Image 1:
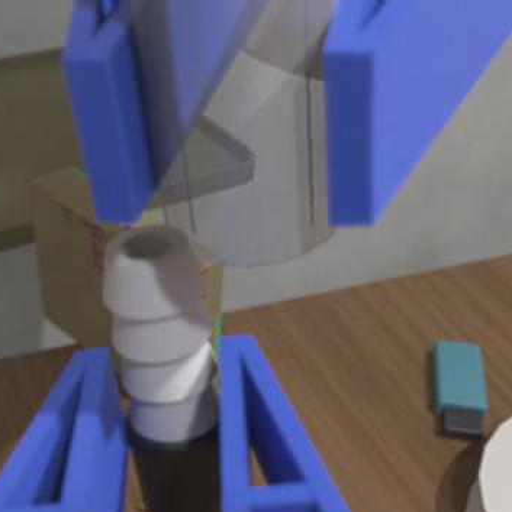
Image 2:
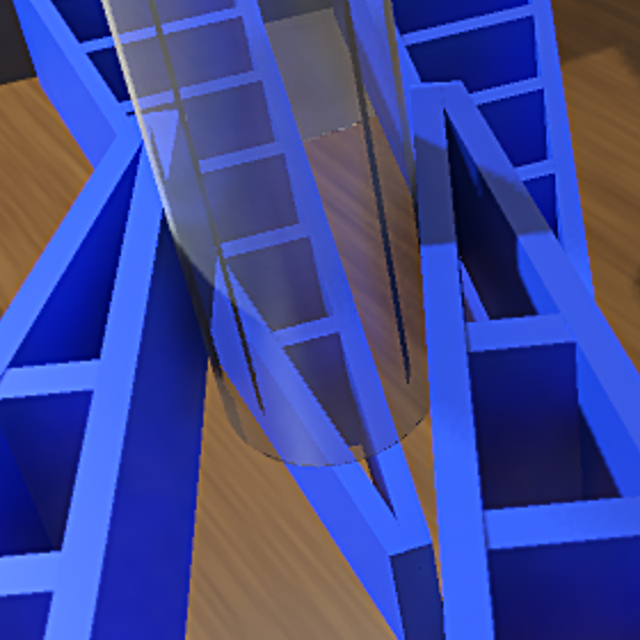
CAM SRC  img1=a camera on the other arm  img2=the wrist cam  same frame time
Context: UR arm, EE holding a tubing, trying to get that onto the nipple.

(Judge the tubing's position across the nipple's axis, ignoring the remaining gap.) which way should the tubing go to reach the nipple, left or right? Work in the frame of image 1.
left

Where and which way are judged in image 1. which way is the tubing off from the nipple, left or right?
right

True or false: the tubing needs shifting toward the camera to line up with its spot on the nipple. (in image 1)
False

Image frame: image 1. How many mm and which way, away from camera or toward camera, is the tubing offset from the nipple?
6 mm toward the camera.

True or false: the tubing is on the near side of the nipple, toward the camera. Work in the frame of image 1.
True
